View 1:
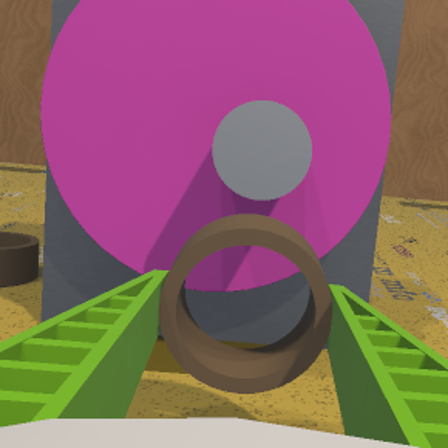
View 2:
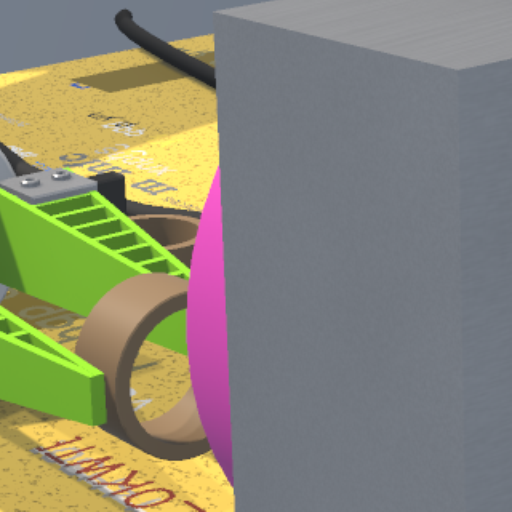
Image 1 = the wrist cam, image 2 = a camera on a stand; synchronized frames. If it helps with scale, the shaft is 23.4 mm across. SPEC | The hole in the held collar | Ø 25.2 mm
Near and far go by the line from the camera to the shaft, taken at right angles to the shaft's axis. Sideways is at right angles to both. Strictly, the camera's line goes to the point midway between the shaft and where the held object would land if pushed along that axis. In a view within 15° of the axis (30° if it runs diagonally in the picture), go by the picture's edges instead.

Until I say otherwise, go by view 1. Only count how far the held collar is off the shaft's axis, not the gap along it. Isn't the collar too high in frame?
No

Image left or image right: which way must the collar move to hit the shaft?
Image right
